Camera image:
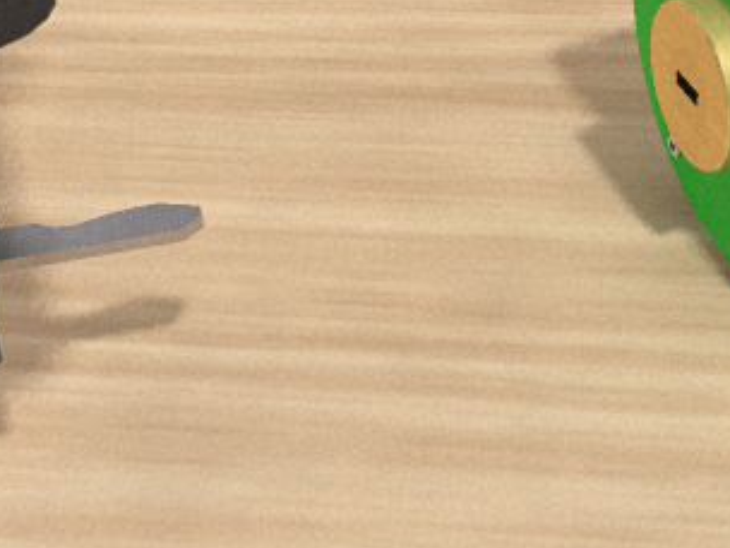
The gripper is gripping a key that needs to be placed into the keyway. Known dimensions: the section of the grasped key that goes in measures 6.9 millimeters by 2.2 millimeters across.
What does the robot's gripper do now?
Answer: Tilt the key's rear end 6° down in the image and 8° toward the camera, pivoting on its leading end. Move the key 1 mm down in the image and 1 mm away from the camera. Then slide it straight in.
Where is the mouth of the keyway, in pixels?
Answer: (687, 88)
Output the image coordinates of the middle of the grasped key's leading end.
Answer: (202, 216)
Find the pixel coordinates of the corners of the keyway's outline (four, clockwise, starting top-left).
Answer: (676, 68), (698, 93), (698, 108), (676, 83)
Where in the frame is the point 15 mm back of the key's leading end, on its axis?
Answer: (94, 234)
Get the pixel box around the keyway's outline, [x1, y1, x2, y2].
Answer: [676, 68, 698, 108]
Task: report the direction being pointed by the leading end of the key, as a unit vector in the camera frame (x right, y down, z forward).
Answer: [0.97, -0.19, 0.17]
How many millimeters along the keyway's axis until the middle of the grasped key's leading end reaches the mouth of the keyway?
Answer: 77 mm
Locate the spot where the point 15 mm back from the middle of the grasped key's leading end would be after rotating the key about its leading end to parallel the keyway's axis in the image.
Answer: (95, 245)
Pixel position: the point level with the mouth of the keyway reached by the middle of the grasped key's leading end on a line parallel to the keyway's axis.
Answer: (687, 81)
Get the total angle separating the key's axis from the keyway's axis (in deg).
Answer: 10
